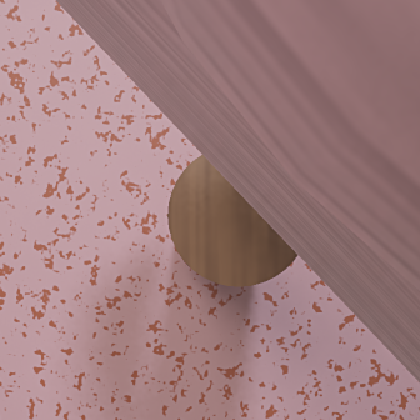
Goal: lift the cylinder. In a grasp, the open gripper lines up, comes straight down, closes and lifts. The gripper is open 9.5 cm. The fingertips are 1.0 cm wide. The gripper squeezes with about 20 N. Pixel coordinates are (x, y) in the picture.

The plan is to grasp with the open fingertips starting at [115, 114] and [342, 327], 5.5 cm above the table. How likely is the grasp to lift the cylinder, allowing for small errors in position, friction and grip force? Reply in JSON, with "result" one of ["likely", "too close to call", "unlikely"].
{"result": "likely"}
